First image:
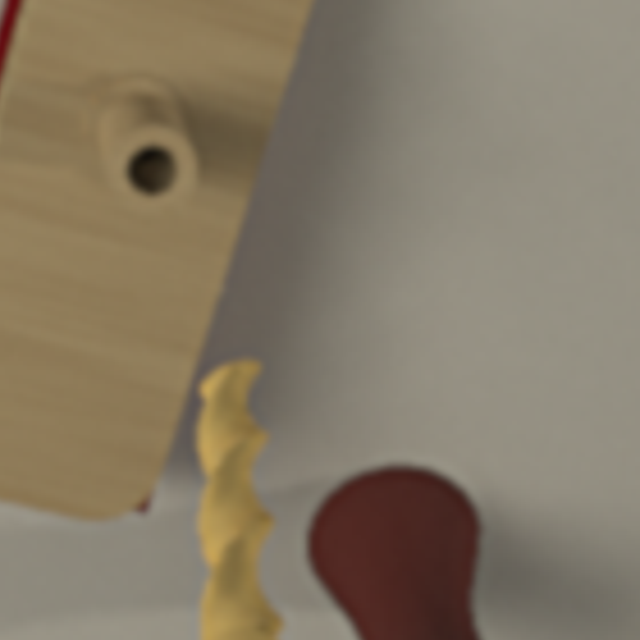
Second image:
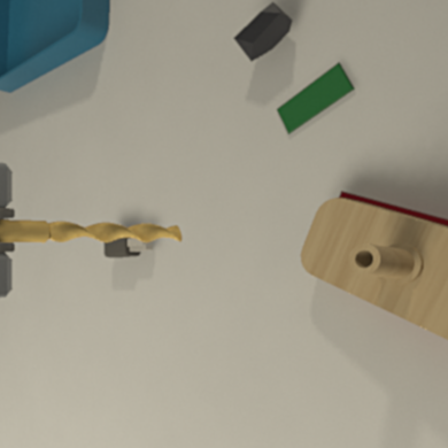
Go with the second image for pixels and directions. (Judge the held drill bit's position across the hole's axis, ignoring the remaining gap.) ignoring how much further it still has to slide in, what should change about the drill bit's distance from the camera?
make it closer
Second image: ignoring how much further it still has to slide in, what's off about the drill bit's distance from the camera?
it's too far
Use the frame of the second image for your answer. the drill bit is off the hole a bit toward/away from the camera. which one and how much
away, 2 mm
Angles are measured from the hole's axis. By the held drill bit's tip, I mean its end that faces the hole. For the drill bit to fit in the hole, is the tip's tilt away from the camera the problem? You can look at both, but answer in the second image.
Yes
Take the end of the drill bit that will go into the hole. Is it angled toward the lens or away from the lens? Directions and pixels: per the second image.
Away from the lens
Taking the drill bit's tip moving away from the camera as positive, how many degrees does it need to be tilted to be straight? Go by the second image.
-4°
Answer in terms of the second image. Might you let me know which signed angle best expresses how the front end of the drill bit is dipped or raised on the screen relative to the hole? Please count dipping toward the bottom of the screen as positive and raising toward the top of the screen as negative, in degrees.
-5°
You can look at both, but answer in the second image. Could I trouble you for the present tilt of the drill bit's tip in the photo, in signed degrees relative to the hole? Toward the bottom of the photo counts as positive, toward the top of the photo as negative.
-5°
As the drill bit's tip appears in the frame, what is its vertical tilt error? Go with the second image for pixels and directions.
Tip tilted up
